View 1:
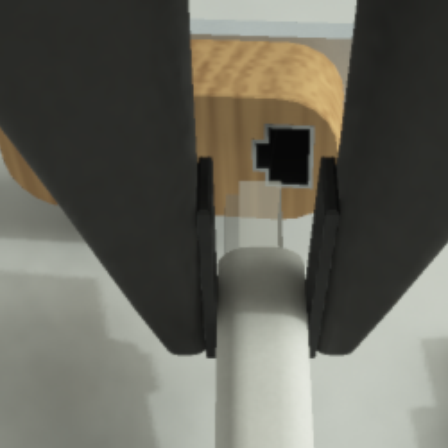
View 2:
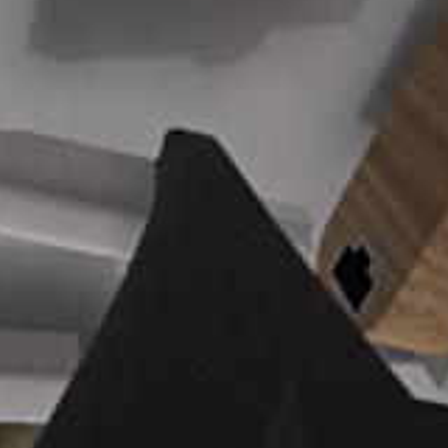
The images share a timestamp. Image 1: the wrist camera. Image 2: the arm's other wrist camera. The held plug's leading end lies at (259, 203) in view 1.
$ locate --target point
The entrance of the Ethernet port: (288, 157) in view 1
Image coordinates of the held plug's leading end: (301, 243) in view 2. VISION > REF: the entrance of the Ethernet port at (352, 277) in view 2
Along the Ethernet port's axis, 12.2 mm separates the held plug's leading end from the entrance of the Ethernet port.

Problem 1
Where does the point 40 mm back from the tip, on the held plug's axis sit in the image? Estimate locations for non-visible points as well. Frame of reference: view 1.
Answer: (262, 426)
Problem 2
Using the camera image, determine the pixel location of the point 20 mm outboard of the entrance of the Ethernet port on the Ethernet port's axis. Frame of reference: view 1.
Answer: (277, 236)
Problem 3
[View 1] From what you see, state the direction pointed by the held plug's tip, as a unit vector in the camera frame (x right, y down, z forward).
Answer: [0.00, -0.85, 0.52]
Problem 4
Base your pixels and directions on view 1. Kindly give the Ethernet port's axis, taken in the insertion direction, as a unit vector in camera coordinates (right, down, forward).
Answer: [0.13, -0.76, 0.64]
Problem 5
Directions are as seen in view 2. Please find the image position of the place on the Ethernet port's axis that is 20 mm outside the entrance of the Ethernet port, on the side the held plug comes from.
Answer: (250, 252)
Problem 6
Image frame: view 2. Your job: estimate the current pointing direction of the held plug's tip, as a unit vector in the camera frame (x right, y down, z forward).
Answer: [0.97, 0.23, 0.11]
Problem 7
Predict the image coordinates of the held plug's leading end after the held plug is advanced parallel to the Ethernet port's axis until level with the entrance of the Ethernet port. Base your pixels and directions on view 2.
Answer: (361, 258)
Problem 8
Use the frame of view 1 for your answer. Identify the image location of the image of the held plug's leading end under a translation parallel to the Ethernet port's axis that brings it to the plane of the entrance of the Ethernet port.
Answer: (266, 157)
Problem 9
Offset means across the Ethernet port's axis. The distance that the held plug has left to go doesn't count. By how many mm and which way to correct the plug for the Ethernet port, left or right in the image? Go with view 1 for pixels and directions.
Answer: 4 mm right
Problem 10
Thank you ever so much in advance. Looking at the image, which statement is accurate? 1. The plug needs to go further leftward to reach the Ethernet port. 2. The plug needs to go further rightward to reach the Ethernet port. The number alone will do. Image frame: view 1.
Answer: 2
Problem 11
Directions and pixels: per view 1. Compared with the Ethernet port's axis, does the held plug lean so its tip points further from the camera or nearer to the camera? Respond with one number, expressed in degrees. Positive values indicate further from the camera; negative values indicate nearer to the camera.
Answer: -8
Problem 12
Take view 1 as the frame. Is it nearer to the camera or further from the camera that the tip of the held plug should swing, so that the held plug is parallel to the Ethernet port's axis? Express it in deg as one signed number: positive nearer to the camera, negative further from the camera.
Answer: -8
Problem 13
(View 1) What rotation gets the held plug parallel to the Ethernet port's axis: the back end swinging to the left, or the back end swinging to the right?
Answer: left
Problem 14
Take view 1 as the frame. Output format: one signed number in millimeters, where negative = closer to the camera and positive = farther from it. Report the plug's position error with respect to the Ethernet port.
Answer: 1
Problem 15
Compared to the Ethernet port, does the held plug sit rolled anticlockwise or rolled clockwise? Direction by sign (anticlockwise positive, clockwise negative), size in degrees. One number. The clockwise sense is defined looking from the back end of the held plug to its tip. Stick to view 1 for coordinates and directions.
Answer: -3
